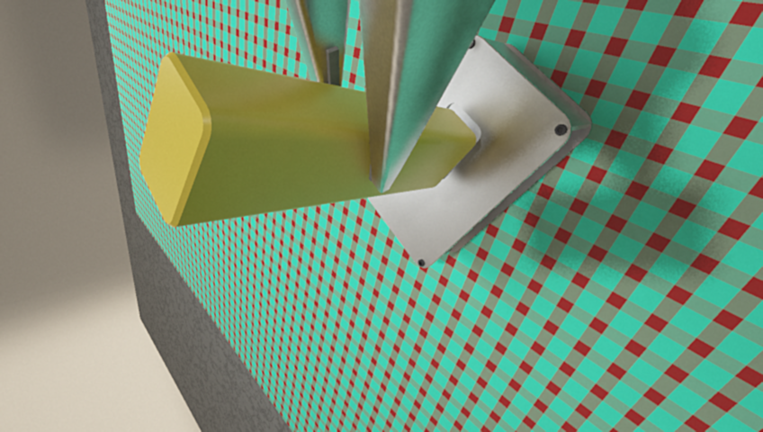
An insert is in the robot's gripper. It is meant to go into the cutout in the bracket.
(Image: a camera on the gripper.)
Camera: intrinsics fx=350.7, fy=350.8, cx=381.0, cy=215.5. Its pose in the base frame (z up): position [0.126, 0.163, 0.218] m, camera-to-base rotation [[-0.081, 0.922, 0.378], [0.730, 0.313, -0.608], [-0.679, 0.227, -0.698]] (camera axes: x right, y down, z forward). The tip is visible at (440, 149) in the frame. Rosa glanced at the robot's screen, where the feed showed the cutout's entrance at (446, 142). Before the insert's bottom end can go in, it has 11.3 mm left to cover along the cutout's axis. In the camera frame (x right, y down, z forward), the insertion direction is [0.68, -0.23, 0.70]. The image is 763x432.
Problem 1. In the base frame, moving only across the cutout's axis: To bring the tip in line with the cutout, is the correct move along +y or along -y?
-y
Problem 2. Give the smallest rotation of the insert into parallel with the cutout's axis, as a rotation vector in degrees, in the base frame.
[3, 6, 0]
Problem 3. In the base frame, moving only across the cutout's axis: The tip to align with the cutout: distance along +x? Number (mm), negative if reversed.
-2.1
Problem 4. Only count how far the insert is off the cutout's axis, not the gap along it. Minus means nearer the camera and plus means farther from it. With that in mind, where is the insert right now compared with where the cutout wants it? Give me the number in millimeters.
-2.8 mm
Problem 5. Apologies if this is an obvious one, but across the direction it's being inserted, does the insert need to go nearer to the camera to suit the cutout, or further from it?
further
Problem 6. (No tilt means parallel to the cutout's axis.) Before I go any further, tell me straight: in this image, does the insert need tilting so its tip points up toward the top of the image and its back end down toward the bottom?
Yes
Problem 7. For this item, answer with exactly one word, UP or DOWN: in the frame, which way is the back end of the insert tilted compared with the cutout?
UP
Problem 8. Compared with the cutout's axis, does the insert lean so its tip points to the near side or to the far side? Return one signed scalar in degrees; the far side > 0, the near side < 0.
5.3
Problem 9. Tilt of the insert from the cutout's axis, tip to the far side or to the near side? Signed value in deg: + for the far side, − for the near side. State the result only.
5.3
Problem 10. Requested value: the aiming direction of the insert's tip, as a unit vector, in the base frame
[0.11, -0.06, -0.99]
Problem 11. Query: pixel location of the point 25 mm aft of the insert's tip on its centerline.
(415, 149)
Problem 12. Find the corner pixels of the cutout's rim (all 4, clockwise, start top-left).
(452, 98), (484, 132), (440, 183), (414, 151)
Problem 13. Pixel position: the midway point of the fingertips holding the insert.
(354, 152)
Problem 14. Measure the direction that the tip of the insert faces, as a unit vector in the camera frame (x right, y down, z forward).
[0.62, -0.14, 0.77]
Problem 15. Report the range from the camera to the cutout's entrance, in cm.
21.3 cm
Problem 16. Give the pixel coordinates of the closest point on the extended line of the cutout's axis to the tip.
(435, 144)
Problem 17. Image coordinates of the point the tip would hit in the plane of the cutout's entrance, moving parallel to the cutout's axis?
(451, 147)
